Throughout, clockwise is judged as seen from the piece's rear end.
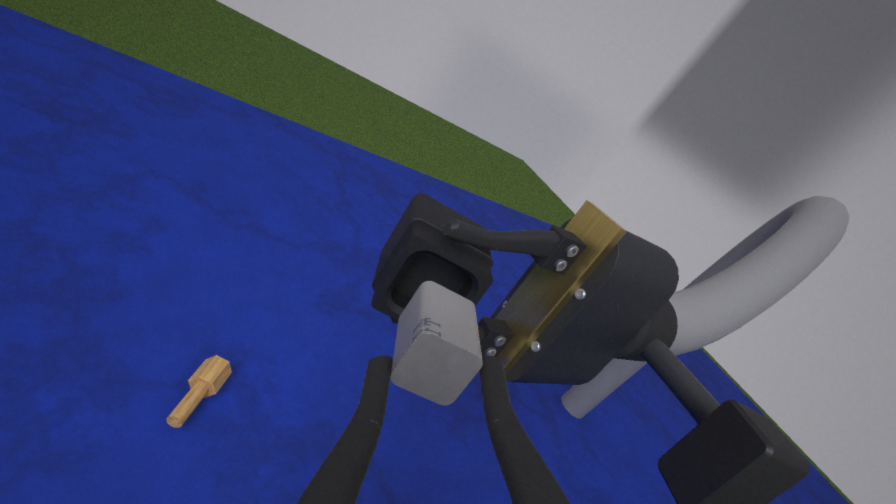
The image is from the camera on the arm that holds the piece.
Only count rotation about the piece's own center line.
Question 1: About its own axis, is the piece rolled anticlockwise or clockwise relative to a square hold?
Clockwise

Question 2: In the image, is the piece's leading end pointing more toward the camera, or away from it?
Away

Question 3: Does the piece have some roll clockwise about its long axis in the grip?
Yes
